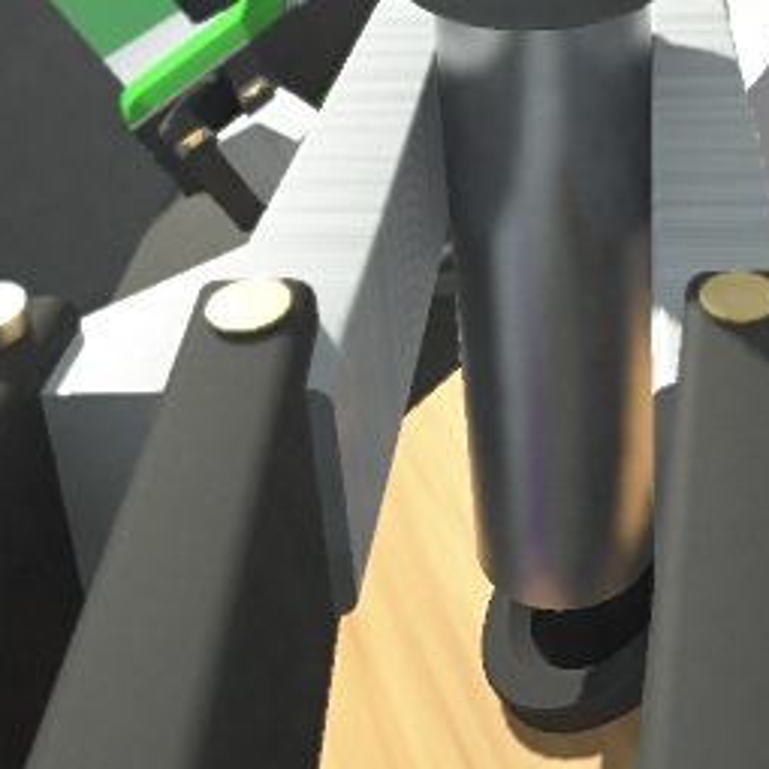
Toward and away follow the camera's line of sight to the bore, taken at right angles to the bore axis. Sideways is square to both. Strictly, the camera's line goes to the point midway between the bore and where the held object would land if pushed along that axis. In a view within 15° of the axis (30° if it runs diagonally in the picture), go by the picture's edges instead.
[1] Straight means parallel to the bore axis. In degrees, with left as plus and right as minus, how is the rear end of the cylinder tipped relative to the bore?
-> -26°
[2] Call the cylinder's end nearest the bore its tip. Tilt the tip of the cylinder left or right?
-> Right
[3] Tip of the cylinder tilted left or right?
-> Left
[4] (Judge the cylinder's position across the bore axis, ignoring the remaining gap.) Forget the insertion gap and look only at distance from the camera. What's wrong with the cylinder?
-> Too close to the camera.
